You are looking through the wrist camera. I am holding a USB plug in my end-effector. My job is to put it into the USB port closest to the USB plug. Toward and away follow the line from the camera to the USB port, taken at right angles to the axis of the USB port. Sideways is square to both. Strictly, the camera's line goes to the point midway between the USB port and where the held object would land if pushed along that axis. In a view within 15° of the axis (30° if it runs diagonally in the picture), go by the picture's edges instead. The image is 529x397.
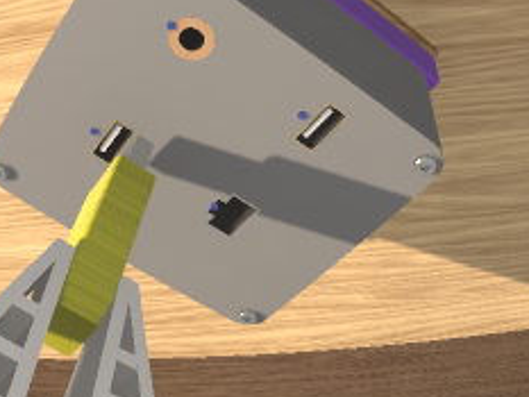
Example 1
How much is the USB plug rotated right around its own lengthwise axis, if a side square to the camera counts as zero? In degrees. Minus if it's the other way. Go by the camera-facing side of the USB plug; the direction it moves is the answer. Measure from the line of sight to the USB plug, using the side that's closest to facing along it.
12

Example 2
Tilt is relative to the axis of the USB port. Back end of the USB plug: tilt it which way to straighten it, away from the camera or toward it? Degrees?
Toward the camera, 2°

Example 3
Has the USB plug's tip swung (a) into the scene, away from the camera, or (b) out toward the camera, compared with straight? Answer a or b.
b
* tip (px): x=135, y=154
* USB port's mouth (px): x=112, y=142
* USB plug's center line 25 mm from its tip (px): x=105, y=226
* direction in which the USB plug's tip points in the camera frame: [0.07, -0.59, 0.80]
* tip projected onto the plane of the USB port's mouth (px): x=138, y=145
